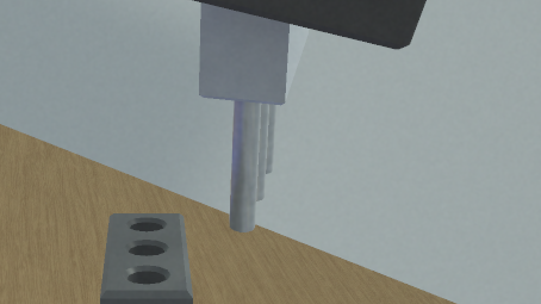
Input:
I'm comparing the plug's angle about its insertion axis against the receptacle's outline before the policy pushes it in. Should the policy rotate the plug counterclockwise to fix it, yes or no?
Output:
Yes.

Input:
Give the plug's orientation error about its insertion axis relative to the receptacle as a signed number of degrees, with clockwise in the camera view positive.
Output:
15°

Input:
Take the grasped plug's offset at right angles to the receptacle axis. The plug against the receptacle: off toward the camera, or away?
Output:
away

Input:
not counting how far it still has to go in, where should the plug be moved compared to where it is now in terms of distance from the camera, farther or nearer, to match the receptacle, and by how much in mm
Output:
nearer, 8.6 mm

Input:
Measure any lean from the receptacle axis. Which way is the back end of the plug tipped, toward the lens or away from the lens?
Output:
Toward the lens

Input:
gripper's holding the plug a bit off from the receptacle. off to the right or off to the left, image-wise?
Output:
to the right
